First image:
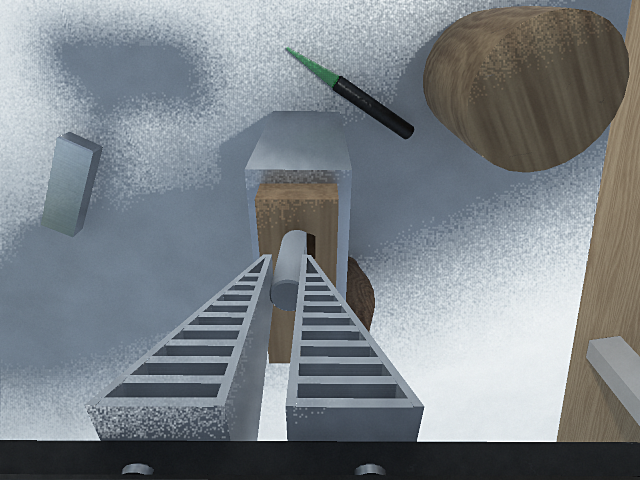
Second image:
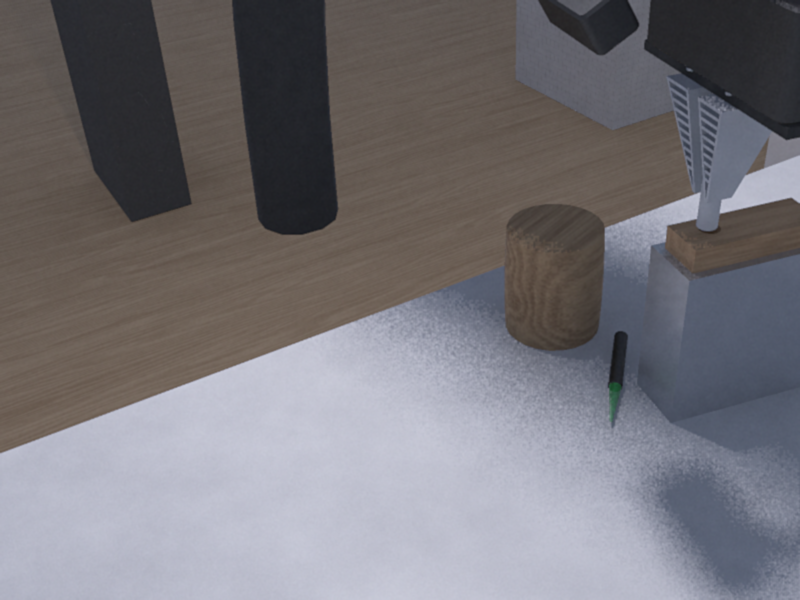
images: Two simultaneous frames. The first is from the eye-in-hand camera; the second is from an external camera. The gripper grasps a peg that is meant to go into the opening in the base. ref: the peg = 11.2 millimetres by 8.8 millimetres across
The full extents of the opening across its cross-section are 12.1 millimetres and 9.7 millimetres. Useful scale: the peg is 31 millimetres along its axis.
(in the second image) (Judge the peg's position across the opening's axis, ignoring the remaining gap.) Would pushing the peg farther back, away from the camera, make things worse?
No
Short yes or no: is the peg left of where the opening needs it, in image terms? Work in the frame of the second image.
Yes
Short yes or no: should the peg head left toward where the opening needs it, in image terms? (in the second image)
No
